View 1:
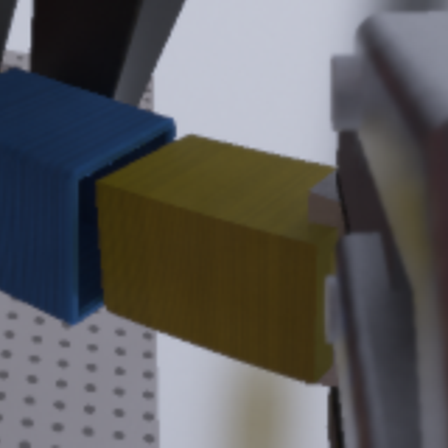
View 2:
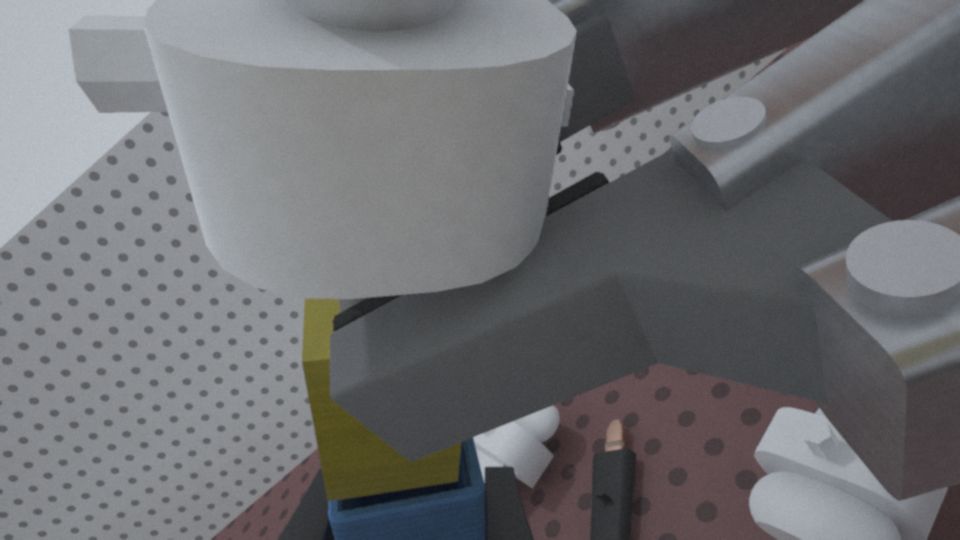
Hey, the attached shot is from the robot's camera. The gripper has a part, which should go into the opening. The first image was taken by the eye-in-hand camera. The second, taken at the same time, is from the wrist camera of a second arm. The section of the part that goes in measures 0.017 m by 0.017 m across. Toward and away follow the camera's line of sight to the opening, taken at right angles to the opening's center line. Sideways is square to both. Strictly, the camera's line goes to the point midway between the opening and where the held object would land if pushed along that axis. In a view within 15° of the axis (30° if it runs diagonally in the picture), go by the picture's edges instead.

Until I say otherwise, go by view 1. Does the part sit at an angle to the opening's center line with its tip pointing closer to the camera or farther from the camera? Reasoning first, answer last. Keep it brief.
If it were straight, the part would be seen about 62° from end-on
It's seen about 56° from end-on
Its rear end leans 62 - 56 = 6° closer to the camera, so its tip points farther from the camera
Answer: Farther
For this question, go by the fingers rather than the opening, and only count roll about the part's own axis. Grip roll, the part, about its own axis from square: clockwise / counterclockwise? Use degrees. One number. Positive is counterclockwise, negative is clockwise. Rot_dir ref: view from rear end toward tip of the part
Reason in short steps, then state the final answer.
Across its tip, its midline runs from [141, 158] to [147, 276]
Square in the fingers, that would run from [142, 157] to [147, 277]
So it's rolled about 1° counterclockwise
Answer: 1
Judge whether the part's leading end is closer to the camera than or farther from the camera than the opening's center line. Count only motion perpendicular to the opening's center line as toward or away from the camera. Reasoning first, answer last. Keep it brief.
View 1: tip at [144, 219], opening at [126, 221]
View 2: tip at [388, 439], opening at [402, 443]
Let g be the gap along the axis, d the offset away from view 1's camera, and s the offset downward in view 1
s ≈ -1.0 mm
In view 1 it looks 1.9 mm out along the axis: 0.87 g + 0.49 d = 1.9
In view 2 it looks -1.8 mm across the axis (right is positive): -0.81 d + 0.59 s = -1.8
Solving: g = 1.3 mm, d = 1.5 mm
Answer: Farther
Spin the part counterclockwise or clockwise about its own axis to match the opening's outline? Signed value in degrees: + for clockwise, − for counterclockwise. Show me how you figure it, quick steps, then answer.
Across its tip, its midline runs from [141, 158] to [147, 276]
Matched to the opening, that would run from [142, 157] to [147, 277]
So it's rolled about 1° counterclockwise
Answer: 1
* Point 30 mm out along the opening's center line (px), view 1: [368, 301]
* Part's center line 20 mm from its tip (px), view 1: [295, 264]
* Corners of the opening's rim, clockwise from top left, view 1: [81, 182], [170, 132], [164, 252], [80, 313]
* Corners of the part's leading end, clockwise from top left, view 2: [330, 402], [436, 389], [453, 481], [331, 501]
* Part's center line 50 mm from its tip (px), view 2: [371, 103]
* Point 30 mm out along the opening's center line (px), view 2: [378, 274]
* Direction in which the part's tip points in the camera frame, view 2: [-0.07, 0.78, 0.62]
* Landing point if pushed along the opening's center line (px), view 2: [389, 445]
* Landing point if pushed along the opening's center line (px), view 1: [135, 215]
